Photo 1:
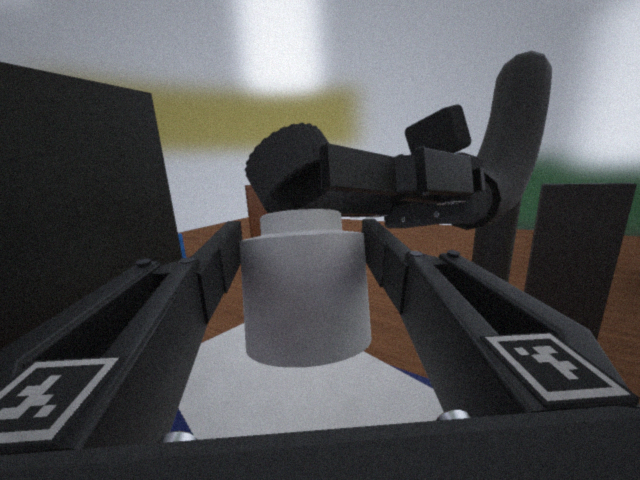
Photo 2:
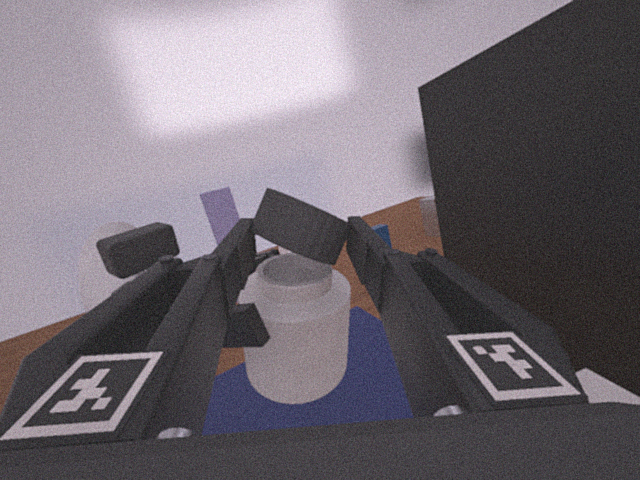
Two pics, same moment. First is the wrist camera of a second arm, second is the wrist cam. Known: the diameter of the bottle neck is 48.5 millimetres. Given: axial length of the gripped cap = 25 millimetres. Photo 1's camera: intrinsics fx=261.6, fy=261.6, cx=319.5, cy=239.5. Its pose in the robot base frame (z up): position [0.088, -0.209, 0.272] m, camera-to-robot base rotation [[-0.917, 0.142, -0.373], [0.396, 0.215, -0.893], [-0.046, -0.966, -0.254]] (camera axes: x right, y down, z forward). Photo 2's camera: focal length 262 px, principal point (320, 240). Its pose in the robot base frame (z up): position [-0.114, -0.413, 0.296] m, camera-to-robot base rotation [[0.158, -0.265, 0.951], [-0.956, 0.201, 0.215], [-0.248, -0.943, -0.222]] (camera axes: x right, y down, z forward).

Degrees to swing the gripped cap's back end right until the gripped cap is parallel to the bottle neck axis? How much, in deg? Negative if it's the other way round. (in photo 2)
-25
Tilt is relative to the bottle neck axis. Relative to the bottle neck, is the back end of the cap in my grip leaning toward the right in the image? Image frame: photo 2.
Yes
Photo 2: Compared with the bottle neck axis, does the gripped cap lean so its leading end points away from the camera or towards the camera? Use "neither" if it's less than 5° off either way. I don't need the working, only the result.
towards
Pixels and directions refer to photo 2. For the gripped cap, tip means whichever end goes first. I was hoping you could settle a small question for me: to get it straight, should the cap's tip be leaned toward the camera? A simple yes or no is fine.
No
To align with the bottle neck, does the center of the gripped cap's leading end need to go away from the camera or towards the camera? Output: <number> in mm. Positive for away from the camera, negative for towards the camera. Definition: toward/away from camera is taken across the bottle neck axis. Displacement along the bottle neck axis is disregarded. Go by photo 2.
4.1
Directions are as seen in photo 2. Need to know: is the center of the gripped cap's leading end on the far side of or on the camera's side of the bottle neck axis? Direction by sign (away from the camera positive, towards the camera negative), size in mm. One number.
-4.1
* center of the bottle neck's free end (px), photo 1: (300, 215)
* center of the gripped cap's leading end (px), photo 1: (305, 189)
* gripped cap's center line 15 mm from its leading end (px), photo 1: (293, 170)
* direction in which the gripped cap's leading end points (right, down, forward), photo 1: [0.51, 0.83, -0.22]
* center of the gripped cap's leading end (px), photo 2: (293, 246)
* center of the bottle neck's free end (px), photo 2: (294, 267)
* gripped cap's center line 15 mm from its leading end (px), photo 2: (303, 223)
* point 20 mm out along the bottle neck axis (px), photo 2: (293, 238)
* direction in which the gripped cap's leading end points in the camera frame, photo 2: [-0.40, 0.92, 0.04]
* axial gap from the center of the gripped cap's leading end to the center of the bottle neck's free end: 16.3 mm
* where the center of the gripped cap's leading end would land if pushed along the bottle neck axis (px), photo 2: (294, 270)
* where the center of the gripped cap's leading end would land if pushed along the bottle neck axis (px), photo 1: (306, 215)
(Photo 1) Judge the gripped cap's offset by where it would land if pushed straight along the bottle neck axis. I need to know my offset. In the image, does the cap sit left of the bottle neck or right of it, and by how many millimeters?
Right of it, 3.6 mm
